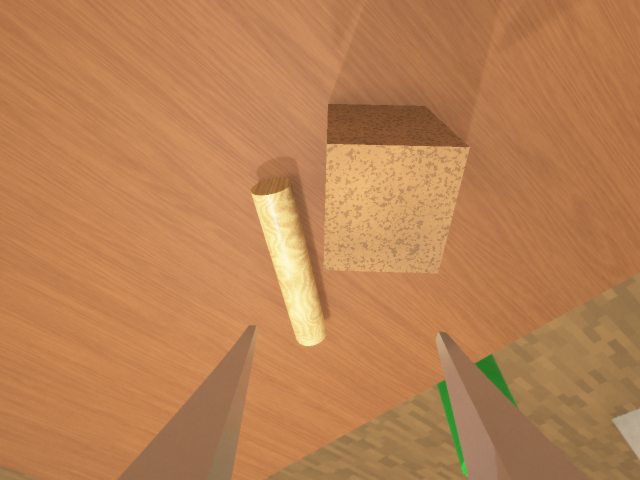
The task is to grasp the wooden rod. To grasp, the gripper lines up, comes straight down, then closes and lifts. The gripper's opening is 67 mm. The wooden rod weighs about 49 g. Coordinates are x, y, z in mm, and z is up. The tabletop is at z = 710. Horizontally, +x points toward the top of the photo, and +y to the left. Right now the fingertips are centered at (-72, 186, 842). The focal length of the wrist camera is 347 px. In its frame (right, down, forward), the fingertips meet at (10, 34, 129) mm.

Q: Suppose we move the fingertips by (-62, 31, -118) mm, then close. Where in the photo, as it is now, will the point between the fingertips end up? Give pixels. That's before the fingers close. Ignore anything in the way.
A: (295, 270)

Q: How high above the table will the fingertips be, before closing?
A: 14 mm

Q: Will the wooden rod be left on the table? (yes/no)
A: no
